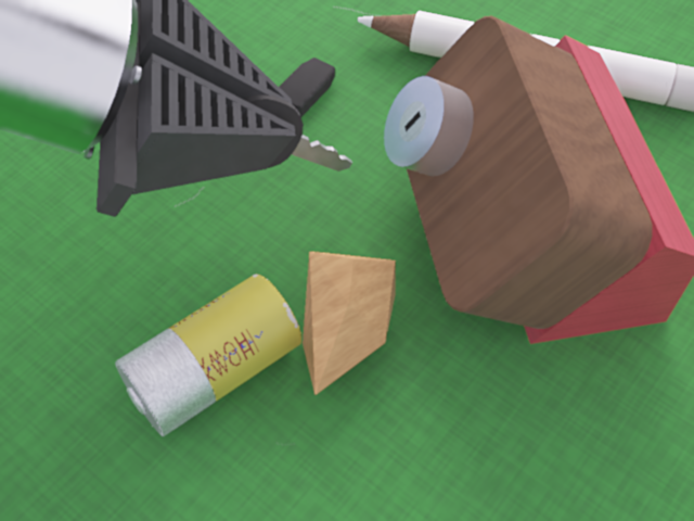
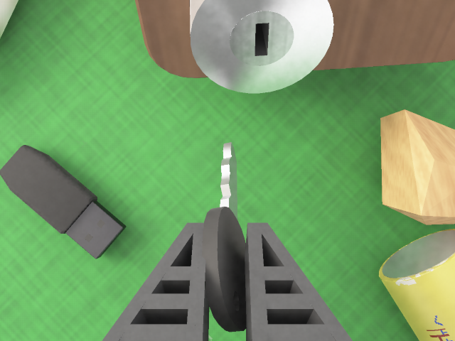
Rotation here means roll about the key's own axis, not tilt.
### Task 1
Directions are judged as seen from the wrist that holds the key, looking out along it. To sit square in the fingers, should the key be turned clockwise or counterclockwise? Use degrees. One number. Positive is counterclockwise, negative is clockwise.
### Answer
-18

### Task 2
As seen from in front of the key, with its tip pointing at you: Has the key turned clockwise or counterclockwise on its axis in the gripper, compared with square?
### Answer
clockwise

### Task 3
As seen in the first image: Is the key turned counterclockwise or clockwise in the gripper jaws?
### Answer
counterclockwise

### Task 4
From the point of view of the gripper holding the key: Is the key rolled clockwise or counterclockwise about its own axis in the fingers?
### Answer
counterclockwise

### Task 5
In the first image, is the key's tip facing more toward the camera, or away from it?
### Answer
away
